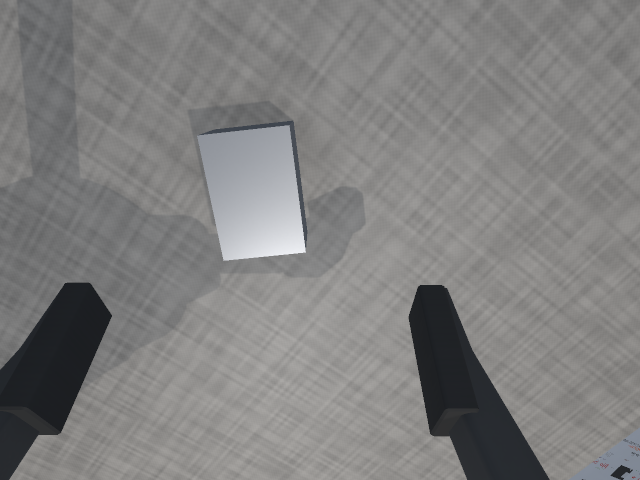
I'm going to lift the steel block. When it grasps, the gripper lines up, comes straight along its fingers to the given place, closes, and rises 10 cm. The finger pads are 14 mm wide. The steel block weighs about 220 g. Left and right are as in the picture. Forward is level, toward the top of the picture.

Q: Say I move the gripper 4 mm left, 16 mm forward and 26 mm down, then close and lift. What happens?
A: It's held firmly, and lifts cleanly.

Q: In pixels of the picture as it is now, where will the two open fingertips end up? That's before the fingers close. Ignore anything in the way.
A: (122, 219) and (387, 221)
